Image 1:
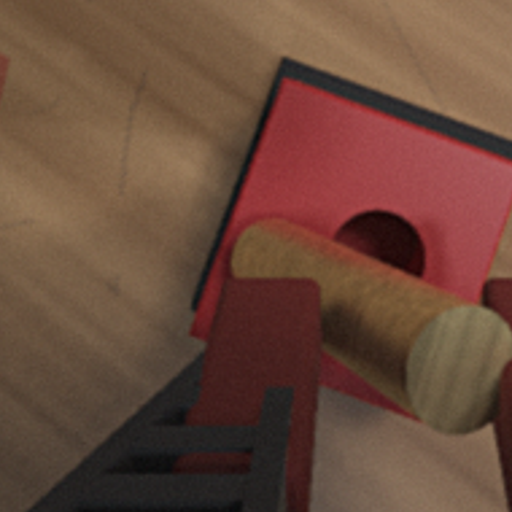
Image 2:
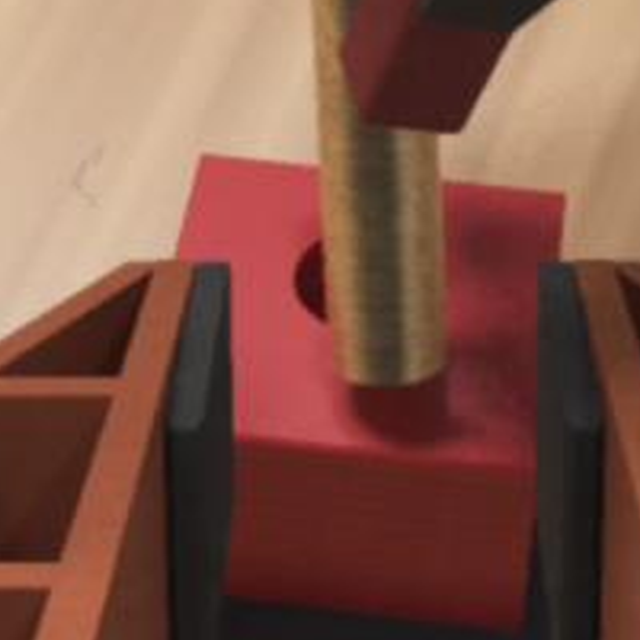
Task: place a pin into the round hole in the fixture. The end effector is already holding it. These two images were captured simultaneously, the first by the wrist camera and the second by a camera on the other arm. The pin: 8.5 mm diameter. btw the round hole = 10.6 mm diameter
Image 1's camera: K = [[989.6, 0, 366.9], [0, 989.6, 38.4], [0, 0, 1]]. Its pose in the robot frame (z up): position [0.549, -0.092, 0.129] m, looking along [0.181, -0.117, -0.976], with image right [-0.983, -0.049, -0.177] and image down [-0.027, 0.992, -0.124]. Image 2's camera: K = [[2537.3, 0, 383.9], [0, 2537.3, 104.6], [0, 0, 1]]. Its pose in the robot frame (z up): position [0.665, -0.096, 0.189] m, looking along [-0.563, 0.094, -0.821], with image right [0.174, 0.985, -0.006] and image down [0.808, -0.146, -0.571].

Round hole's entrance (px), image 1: (377, 258)
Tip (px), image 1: (271, 259)
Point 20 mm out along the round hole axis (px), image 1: (379, 295)
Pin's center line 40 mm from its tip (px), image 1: (459, 367)
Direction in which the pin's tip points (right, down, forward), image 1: [-0.40, 0.02, 0.92]
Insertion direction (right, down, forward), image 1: [0.00, 0.06, 1.00]
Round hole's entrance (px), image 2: (362, 279)
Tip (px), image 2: (388, 358)
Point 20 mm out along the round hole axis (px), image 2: (365, 91)
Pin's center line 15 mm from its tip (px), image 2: (380, 166)
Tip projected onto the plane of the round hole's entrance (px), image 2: (387, 391)
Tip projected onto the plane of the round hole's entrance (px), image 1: (274, 254)

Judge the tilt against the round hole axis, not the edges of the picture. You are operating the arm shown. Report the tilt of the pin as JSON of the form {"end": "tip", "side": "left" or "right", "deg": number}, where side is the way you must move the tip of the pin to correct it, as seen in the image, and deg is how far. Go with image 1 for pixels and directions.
{"end": "tip", "side": "right", "deg": 24}

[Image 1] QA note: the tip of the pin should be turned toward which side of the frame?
Right

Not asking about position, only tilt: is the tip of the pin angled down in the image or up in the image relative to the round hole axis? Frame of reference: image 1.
Up
